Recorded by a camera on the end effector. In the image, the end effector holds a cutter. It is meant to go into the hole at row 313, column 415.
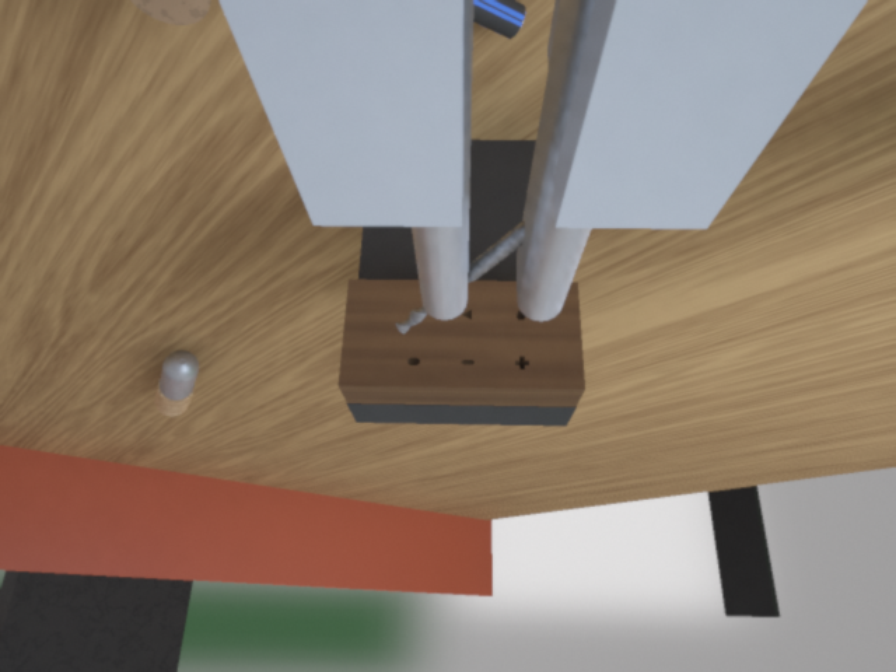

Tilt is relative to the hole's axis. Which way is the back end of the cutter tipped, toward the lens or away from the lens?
Toward the lens
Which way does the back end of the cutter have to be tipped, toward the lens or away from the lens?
Away from the lens
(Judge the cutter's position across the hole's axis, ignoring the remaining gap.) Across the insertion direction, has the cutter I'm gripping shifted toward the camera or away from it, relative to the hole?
It has shifted toward the camera.
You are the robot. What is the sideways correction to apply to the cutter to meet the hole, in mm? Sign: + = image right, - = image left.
+5 mm
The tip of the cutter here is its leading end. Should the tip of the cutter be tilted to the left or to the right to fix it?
The tip should be tilted to the right.
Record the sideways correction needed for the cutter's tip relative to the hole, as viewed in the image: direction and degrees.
Right, 31°
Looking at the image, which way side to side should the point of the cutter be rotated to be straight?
Right
